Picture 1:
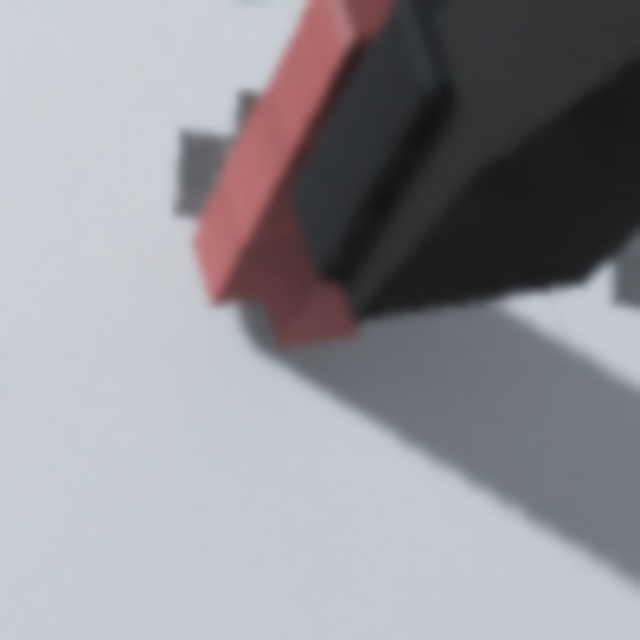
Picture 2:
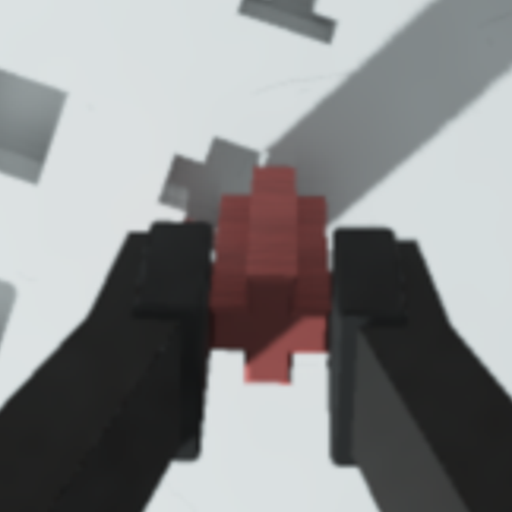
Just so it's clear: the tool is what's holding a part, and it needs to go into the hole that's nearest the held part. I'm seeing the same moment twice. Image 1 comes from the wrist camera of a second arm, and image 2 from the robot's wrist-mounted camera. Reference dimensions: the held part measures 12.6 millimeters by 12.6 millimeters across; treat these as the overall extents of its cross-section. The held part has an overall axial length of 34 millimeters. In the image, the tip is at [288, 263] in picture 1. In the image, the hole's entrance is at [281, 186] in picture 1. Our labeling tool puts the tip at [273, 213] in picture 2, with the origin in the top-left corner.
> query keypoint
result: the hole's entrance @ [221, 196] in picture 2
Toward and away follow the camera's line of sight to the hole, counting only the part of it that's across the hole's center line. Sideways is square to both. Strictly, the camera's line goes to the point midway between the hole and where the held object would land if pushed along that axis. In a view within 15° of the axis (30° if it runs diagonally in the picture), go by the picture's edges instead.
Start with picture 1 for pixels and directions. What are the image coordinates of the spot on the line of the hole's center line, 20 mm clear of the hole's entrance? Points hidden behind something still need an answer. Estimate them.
[362, 33]
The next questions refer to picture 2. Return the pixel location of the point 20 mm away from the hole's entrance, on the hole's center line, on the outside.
[214, 260]
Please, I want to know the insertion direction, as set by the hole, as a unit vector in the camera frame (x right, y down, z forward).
[0.03, -0.22, 0.98]
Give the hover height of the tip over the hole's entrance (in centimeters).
0.11 cm
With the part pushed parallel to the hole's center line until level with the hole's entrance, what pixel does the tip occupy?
[273, 209]
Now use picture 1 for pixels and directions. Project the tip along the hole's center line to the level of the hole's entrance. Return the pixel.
[284, 271]
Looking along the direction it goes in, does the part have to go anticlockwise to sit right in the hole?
No
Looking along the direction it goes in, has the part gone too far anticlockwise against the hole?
Yes
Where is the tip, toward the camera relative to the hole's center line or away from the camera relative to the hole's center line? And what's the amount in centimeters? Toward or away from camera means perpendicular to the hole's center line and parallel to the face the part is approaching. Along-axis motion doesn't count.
Toward, 0.58 cm
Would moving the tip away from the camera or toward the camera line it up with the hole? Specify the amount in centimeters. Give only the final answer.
Away, 0.58 cm
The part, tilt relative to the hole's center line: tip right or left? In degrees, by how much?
0 deg
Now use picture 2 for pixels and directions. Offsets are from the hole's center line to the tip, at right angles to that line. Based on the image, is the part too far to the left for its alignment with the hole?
No
